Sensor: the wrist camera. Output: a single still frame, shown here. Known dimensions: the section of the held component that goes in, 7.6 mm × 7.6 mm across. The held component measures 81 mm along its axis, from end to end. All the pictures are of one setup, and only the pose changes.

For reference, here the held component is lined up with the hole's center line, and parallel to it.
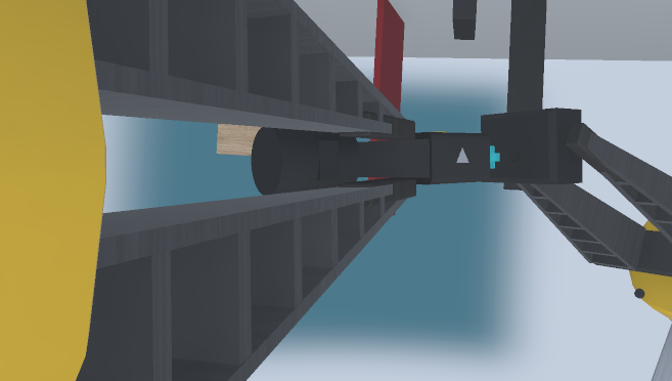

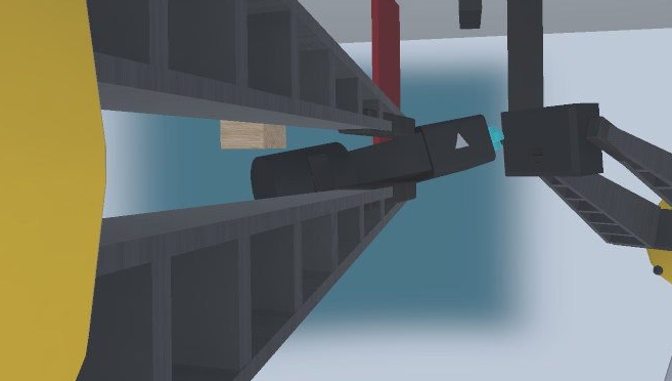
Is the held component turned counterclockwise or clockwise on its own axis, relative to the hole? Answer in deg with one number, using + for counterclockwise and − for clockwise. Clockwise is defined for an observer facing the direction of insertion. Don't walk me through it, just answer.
12
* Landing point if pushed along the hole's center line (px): [540, 134]
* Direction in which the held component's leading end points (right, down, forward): [0.80, -0.18, 0.57]

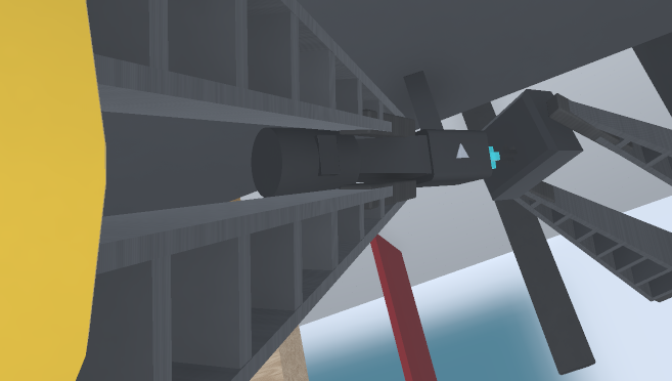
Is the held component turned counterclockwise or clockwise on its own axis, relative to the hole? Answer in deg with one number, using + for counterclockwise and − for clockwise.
-20
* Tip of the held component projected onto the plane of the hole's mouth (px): [511, 157]
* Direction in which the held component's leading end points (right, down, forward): [0.77, -0.01, 0.63]

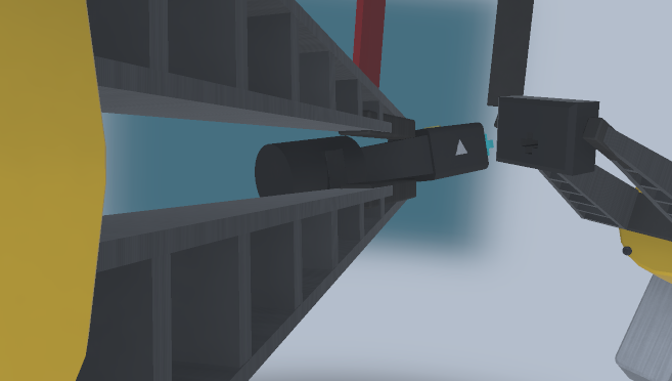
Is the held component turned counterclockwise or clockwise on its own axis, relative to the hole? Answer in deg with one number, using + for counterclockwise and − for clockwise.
13
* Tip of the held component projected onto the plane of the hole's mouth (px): [522, 140]
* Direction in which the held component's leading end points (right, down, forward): [0.72, -0.11, 0.69]

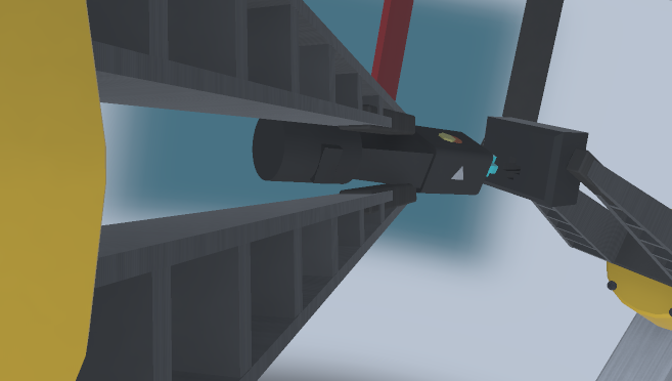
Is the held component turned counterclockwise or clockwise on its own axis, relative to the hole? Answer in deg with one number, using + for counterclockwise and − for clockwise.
-15
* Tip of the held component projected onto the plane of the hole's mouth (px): [510, 164]
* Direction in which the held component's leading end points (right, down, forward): [0.76, 0.08, 0.65]
